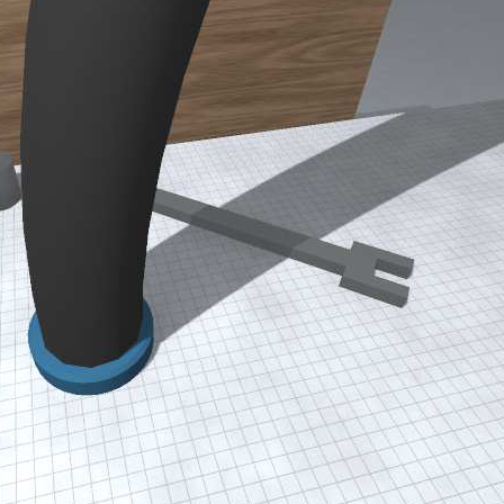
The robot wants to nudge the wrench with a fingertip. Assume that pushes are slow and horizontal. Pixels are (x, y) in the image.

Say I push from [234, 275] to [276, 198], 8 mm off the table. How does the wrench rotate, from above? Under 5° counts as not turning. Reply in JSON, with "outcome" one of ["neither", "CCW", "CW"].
{"outcome": "CW"}
